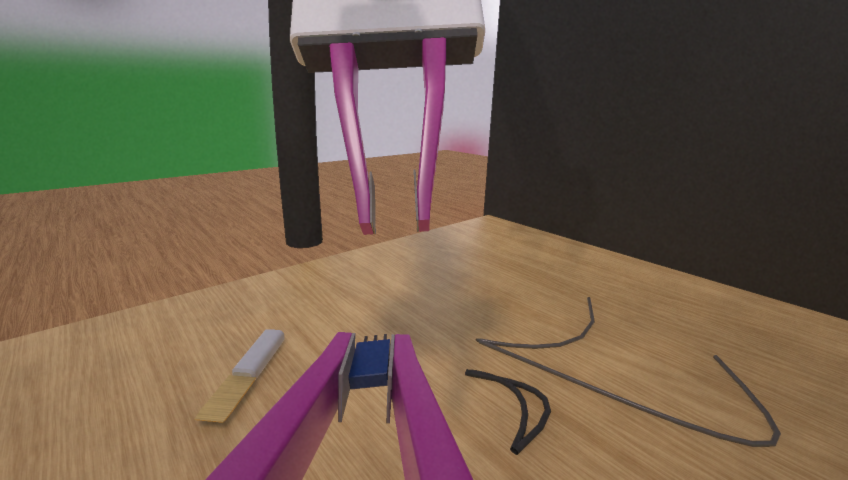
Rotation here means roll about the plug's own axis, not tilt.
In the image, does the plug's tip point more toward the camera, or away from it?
Away

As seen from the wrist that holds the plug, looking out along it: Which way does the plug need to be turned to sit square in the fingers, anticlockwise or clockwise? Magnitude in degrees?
Clockwise, 9°
